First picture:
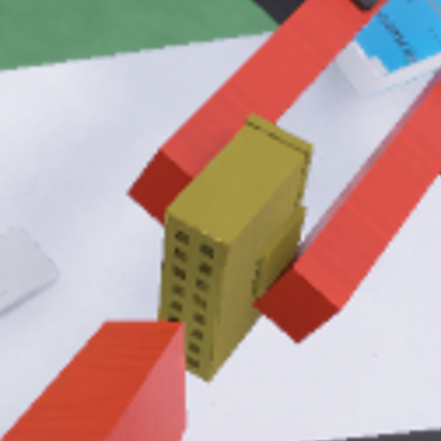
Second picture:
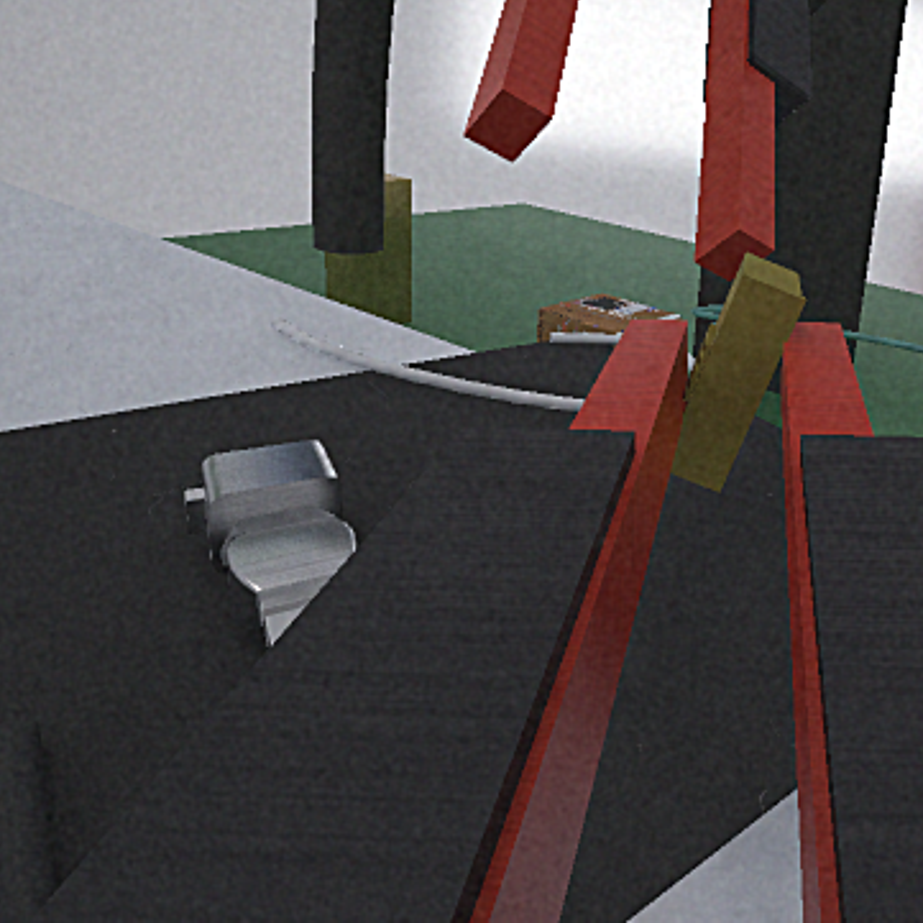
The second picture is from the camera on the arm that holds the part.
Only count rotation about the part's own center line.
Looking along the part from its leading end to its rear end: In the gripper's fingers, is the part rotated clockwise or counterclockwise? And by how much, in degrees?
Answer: counterclockwise, 22°

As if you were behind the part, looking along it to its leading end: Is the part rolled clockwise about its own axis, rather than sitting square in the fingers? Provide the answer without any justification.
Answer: yes
